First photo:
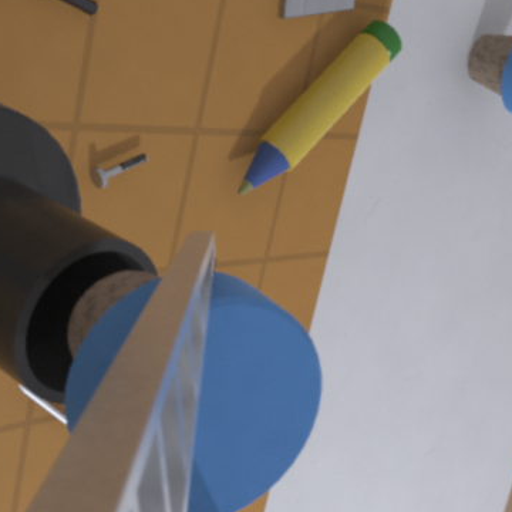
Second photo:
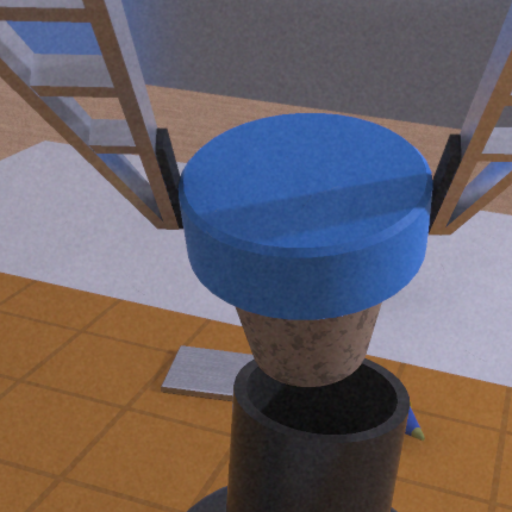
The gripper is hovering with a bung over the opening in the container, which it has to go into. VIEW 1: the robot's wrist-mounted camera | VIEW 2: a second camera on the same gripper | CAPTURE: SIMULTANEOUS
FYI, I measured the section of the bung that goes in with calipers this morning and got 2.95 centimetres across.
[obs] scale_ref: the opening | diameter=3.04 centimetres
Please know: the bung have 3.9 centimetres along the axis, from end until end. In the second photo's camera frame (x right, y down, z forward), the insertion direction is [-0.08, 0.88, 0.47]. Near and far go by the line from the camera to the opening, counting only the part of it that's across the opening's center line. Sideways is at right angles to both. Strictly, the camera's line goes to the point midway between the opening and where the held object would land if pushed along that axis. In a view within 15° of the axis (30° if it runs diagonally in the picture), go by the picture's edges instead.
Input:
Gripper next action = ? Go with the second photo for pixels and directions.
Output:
Tilt the bung's rear end 5° right and 16° to the far side, pivoting on its leading end. Shift the bung 3.5 mm right and 0.5 mm to the near side. Then slide it straight in.
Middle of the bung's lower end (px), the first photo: (125, 326)
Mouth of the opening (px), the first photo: (91, 323)
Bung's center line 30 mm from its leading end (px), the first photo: (192, 394)
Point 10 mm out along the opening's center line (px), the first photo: (123, 343)
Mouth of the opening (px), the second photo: (321, 390)
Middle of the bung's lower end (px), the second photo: (309, 344)
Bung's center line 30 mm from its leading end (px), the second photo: (305, 218)
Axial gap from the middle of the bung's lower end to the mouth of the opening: 9.9 mm
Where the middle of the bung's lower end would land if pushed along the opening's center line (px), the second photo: (304, 387)
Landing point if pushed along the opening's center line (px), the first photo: (93, 306)
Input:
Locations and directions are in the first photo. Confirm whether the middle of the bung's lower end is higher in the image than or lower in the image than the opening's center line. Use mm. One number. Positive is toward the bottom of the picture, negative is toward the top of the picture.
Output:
-2.9
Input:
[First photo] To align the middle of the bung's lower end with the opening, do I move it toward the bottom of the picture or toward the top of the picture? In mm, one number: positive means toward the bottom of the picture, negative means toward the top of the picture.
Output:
2.9
